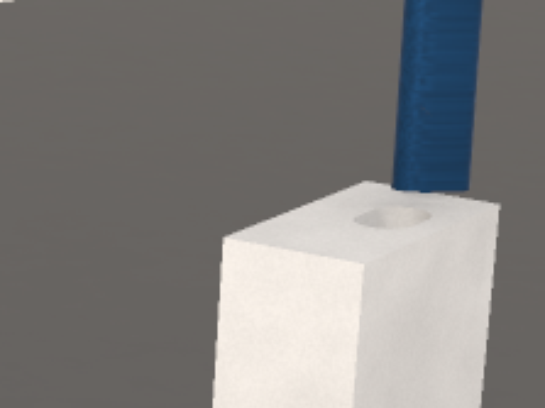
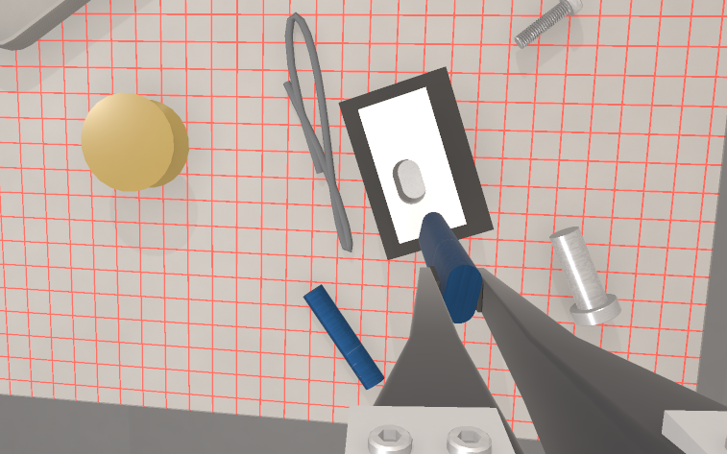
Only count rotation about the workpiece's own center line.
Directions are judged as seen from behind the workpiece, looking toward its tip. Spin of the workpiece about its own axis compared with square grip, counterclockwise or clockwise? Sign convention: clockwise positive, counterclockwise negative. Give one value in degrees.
11
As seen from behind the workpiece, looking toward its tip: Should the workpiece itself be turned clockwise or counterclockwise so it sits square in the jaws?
Counterclockwise
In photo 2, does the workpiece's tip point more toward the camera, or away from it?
Away
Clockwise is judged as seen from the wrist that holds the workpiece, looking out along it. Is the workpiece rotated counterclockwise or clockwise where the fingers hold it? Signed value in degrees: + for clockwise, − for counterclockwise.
11
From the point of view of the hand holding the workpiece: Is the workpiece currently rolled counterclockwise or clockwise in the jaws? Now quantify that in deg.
Clockwise, 11 deg
